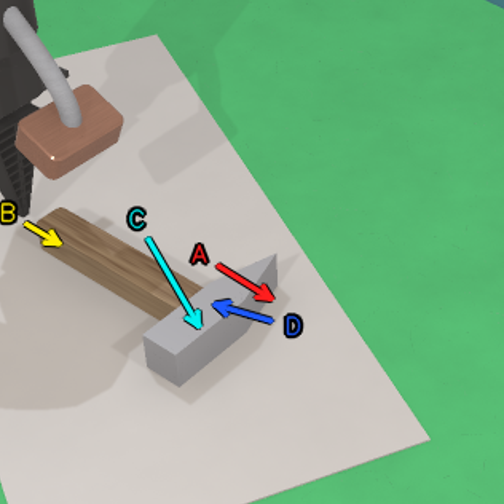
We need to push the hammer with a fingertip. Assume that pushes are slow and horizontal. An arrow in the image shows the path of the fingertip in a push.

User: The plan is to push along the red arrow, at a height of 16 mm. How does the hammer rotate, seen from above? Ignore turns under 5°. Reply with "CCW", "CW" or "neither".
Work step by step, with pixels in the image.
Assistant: The push goes from (218, 266) to (270, 298).
In the image, it goes mostly right.
The center of mass is at (202, 318).
The push's line passes above the center of mass.
Pushing right, above the center of mass, turns it clockwise.
Answer: CW
